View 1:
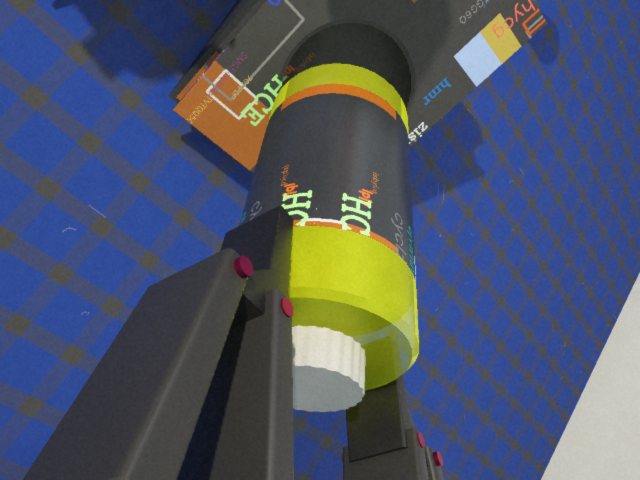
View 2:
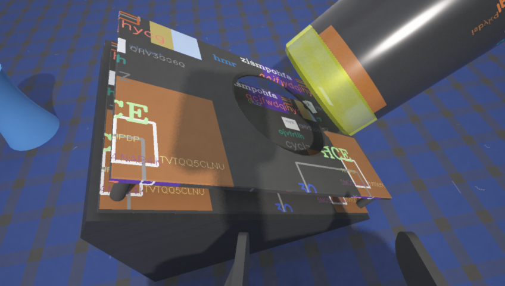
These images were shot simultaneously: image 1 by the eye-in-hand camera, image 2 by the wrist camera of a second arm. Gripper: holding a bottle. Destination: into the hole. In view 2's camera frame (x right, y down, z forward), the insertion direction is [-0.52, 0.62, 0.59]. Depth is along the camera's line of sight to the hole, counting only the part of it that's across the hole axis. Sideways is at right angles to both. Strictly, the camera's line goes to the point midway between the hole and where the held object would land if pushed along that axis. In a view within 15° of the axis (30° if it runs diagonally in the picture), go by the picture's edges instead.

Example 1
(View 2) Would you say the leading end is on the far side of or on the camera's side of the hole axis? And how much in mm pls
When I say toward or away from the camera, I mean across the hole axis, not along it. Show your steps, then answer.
View 2: leading end at x=316, y=91, hole at x=283, y=110
View 1: leading end at x=338, y=125, hole at x=347, y=95
Let g be the gap along the axis, d the offset away from view 2's camera, and s the offset to the right in view 2
s ≈ 7.6 mm
In view 2 it looks 20.2 mm out along the axis: 0.89 g + 0.45 d - 0.01 s = 20.2
In view 1 it looks 8.9 mm out along the axis: 0.37 g + 0.76 d - 0.53 s = 8.9
Solving: g = 18.8 mm, d = 7.9 mm
So: Far side, 7.9 mm

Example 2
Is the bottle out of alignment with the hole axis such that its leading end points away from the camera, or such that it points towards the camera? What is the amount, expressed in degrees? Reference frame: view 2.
Towards, 15 degrees

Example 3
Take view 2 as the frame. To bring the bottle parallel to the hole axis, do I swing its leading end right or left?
Right

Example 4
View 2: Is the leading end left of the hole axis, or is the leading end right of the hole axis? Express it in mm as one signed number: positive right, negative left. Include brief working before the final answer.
Leading end at x=316, y=91, hole at x=283, y=110
Gap along the axis ≈ 18.8 mm
Pushed straight in, it lands at x=296, y=114
Its miss has a component of 12.5 px right
Scale that way ≈ 1.65 px/mm
Offset = 12.5 / 1.65 = 7.6 mm
So: 7.6
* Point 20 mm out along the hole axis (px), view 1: x=356, y=109
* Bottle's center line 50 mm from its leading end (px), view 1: x=330, y=199
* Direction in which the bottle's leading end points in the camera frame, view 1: [0.09, -0.75, 0.65]
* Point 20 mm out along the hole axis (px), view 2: x=304, y=85
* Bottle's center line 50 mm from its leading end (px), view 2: x=399, y=32
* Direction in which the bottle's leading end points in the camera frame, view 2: [-0.76, 0.54, 0.36]
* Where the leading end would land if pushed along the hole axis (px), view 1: x=331, y=111

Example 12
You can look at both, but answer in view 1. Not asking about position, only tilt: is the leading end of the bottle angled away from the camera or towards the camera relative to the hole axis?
Towards

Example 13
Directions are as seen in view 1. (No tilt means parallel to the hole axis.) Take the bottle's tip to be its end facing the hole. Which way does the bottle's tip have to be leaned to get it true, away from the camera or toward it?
Away
